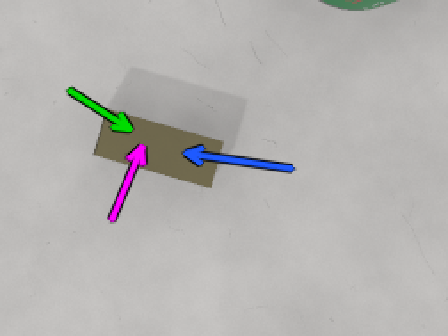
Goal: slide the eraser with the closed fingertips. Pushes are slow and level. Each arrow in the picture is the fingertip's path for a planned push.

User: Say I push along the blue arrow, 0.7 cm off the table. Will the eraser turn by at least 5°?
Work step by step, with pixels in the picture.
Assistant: The push goes from [291, 168] to [186, 153].
In the picture, it goes mostly left.
The center of mass is at [157, 148].
The push's line passes through the center of mass.
Pushing left, through the center of mass, slides it with almost no turn.
Answer: No.
